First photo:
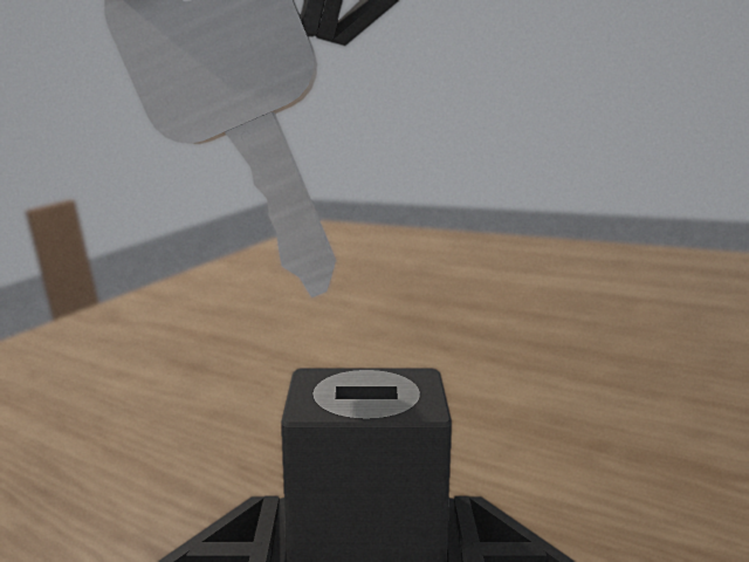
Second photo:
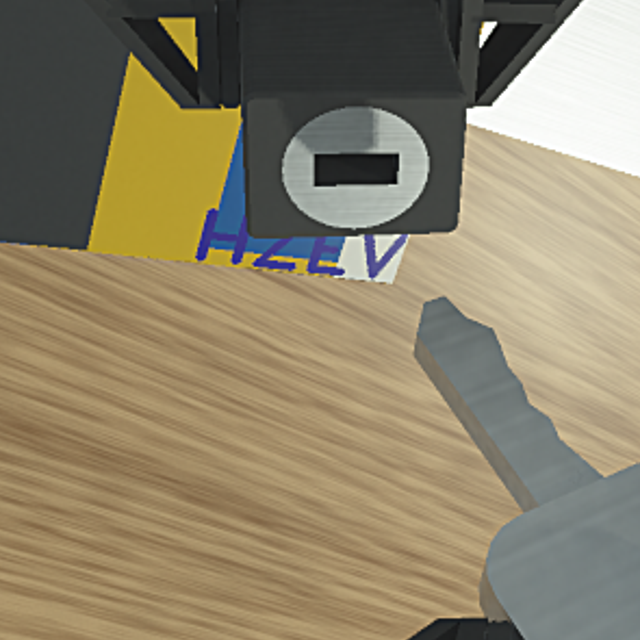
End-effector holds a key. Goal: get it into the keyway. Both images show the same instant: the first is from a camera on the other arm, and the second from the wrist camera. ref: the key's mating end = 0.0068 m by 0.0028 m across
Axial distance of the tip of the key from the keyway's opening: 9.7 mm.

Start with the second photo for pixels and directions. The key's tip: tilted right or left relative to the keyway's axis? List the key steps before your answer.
Tip at x=432, y=309
30 mm back along its center line: x=624, y=572
If it were straight, that would be at x=488, y=574
The difference has a component of 140.1 px right
At about 13.6 px/mm, that's 140.1 / 13.6 = 10.3 mm
Its rear end leans asin(10.3 / 30) = 20° that way, so its tip points left
Final answer: left
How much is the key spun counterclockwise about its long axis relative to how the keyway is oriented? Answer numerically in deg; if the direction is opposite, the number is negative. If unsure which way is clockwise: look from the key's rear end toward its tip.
-1
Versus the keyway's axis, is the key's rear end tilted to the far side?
yes
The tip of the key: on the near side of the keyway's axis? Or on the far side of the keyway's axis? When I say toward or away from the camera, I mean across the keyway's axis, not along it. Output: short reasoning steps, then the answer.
The second photo: tip at x=432, y=309, keyway at x=356, y=169
The first photo: tip at x=320, y=293, keyway at x=366, y=392
Let g be the gap along the axis, d the offset away from the second photo's camera, and s the offset to the right in the second photo
s ≈ 4.2 mm
In the second photo it looks 13.2 mm out along the axis: 0.55 g + 0.84 d - 0.03 s = 13.2
In the first photo it looks 12.5 mm out along the axis: 0.89 g + 0.44 d - 0.08 s = 12.5
Solving: g = 9.7 mm, d = 9.5 mm
Final answer: far side
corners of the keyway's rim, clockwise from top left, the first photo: x=336, y=386, x=396, y=386, x=398, y=399, x=334, y=399
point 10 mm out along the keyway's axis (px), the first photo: x=366, y=314
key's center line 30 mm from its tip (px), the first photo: x=225, y=68
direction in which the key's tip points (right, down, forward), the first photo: [0.38, 0.92, 0.13]
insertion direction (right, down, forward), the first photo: [0.00, 0.95, 0.30]
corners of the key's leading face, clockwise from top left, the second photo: x=424, y=302, x=444, y=295, x=440, y=317, x=420, y=323
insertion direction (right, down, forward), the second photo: [-0.24, -0.59, 0.77]
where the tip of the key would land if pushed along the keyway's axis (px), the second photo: x=418, y=245
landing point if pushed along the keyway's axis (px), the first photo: x=321, y=363
